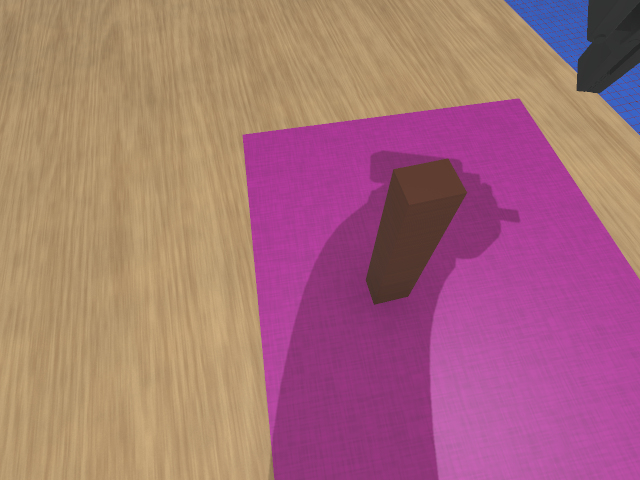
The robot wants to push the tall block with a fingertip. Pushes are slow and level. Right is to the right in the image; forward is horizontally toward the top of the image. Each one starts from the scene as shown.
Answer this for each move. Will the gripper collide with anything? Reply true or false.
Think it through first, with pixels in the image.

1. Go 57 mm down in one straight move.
Path of the gripper's tip: (588, 76) to (538, 145)
Height above the table: 109 mm to 52 mm
Nothing is in the way.
Answer: false

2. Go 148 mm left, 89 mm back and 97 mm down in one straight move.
Path of the gripper's tip: (588, 76) to (335, 281)
Height above the table: 109 mm to 11 mm
After 101 mm, a finger hits the tall block at (448, 159).
Answer: true

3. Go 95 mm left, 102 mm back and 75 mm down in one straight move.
Path of the gripper's tip: (588, 76) to (421, 286)
Height above the table: 109 mm to 34 mm
After 104 mm, a finger hits the tall block at (466, 192).
Answer: true

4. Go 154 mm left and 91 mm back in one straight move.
Path of the gripper's tip: (588, 76) to (329, 204)
Height above the table: 109 mm to 109 mm
After 118 mm, a finger hits the tall block at (448, 159).
Answer: true
